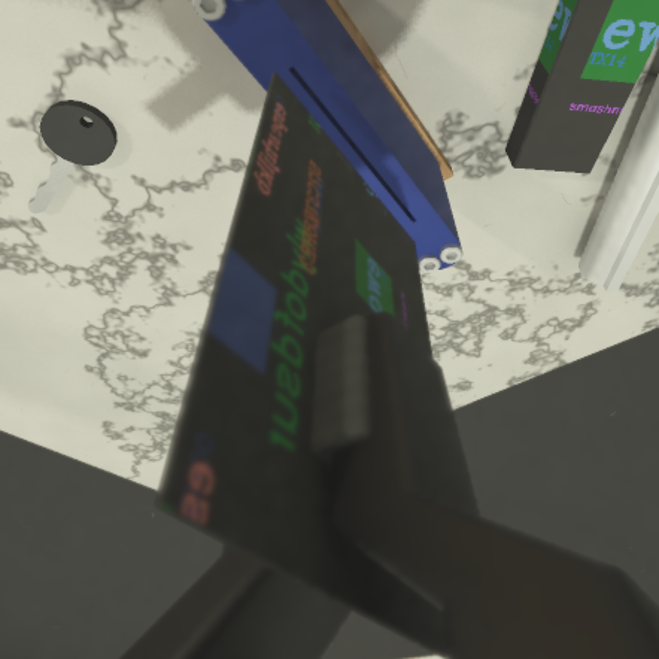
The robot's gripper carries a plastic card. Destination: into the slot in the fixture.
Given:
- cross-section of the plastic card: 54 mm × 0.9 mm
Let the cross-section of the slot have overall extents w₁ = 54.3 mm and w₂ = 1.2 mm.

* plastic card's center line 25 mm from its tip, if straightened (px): (356, 243)
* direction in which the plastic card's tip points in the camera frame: [0.00, -0.61, 0.79]
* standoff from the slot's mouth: 10.0 mm
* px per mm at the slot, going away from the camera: 3.4
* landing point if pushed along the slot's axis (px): (349, 142)
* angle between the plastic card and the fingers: 0 degrees
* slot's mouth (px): (359, 153)
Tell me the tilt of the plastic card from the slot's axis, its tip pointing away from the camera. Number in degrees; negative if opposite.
5
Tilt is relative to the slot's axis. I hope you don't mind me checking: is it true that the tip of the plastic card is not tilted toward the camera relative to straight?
Yes
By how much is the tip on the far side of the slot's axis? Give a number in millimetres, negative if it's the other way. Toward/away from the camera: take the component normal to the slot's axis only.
-3.6
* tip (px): (351, 166)
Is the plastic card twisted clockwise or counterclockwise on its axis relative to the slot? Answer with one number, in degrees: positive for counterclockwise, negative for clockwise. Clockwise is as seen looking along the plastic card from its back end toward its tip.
1
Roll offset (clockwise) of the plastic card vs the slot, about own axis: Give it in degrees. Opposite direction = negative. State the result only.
-1
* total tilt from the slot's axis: 5 degrees
